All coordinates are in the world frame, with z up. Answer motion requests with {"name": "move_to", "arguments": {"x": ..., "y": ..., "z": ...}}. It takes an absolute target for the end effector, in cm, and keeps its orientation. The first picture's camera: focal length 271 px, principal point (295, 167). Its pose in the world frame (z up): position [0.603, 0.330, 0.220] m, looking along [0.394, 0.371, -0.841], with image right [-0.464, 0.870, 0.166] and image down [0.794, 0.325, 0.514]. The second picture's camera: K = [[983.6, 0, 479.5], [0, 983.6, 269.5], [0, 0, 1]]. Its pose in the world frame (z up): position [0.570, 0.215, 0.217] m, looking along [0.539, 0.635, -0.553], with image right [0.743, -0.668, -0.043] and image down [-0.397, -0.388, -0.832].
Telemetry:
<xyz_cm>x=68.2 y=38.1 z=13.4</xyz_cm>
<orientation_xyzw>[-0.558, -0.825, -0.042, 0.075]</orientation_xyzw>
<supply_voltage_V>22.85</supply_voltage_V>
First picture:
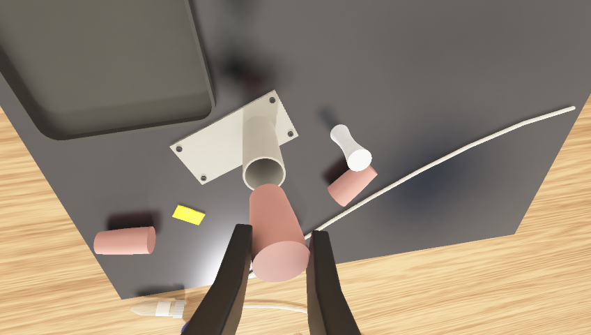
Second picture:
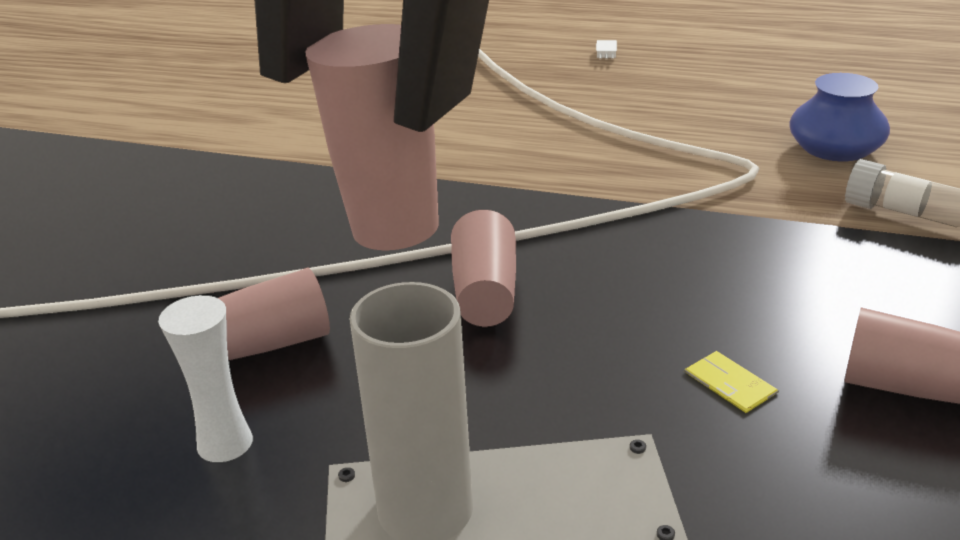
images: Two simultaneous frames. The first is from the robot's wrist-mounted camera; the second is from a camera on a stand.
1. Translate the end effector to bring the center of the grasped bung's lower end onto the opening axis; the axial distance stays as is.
{"name": "move_to", "arguments": {"x": 68.2, "y": 38.1, "z": 13.4}}
